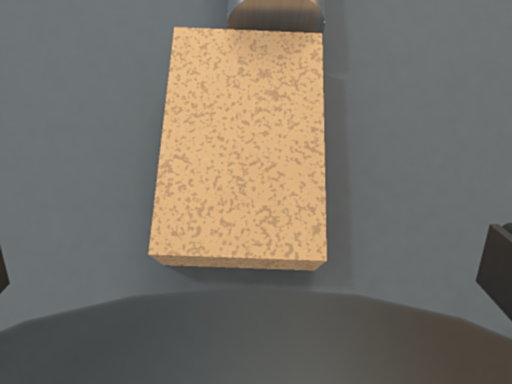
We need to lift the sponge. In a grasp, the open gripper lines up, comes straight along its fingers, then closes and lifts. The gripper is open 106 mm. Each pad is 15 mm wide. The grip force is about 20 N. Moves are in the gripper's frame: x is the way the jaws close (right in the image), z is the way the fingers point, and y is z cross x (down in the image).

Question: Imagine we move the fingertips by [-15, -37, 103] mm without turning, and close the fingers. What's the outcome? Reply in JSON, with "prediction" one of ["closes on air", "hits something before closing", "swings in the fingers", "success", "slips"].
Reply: {"prediction": "success"}
